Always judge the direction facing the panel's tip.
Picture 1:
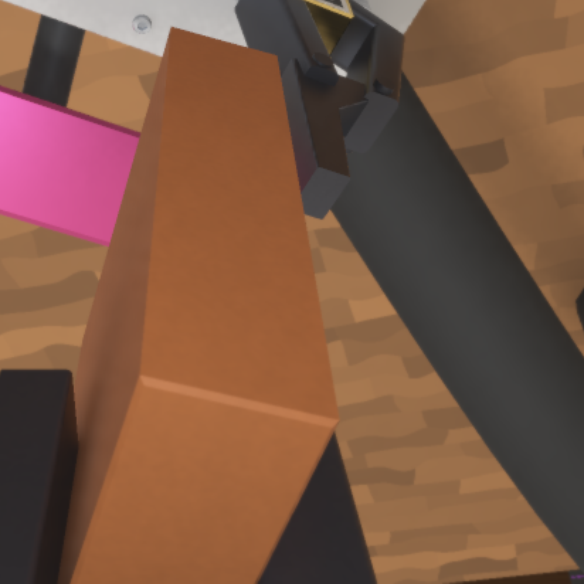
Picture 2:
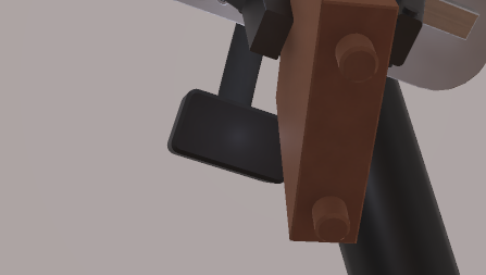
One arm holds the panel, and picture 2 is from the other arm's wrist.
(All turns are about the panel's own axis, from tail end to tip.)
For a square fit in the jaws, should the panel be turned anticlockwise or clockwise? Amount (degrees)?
Clockwise, 16 degrees
